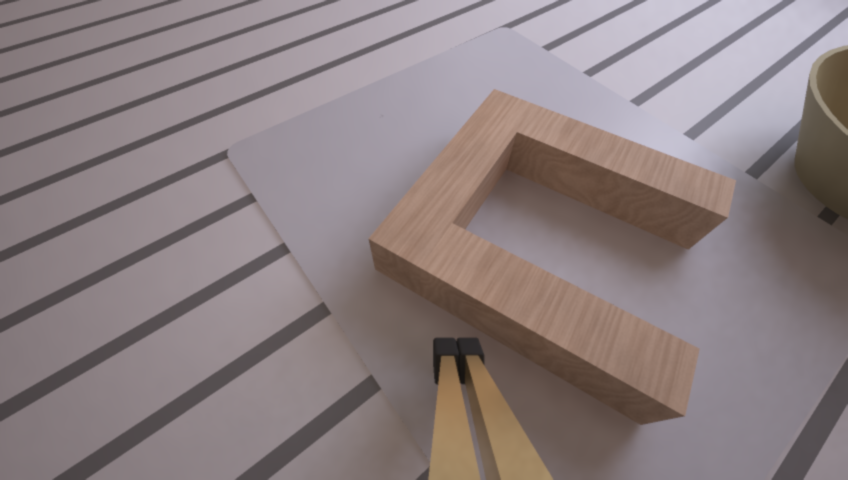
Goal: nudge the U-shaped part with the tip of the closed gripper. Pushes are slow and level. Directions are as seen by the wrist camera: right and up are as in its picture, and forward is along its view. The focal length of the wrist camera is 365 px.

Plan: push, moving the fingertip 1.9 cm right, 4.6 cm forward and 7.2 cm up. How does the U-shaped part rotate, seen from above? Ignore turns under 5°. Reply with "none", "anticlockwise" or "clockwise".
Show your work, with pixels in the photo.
The push goes from [455, 351] to [482, 199].
In the photo, it goes mostly up.
The center of mass is at [532, 215]. Projected to the push's height, it's at [534, 211].
The push's line passes left of the center of mass.
Pushing up, left of the center of mass, turns it clockwise.
Answer: clockwise
